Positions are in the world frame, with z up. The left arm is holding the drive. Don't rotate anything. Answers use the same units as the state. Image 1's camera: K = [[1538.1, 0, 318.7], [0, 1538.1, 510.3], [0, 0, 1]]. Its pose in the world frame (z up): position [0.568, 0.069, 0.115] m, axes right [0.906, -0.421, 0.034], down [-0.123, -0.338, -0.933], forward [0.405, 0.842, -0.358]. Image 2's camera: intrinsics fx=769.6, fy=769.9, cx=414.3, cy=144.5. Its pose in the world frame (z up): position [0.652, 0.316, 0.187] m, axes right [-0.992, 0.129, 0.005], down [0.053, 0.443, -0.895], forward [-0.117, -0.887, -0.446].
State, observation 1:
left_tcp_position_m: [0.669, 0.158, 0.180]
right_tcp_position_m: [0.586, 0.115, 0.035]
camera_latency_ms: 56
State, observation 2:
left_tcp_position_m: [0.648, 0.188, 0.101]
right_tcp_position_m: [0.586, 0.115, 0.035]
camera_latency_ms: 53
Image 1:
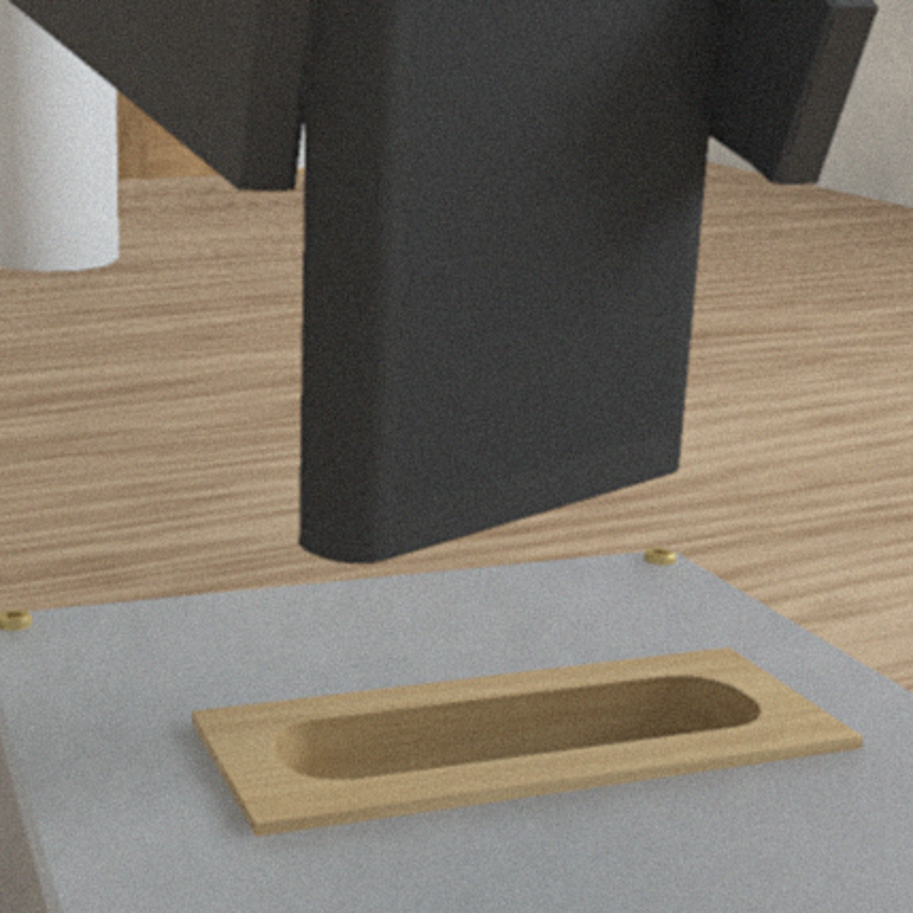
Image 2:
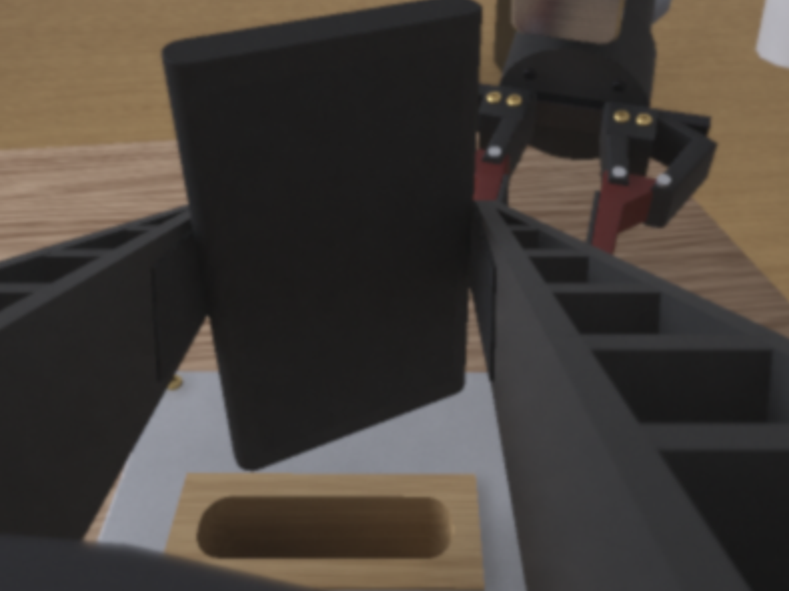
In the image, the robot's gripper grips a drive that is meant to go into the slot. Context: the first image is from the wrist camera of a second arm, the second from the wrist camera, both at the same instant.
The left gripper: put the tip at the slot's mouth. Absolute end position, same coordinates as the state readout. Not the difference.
[0.656, 0.192, 0.072]
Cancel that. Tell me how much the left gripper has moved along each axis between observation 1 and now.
[-0.021, 0.030, -0.079]
